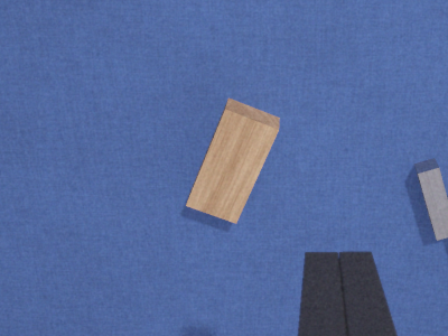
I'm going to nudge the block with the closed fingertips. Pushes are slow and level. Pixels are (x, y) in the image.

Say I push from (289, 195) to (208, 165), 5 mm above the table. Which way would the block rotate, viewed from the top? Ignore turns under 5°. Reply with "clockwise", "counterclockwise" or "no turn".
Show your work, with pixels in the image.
In the image, it goes mostly left.
The center of mass is at (232, 162).
The push's line passes below the center of mass.
Pushing left, below the center of mass, turns it clockwise.
Answer: clockwise
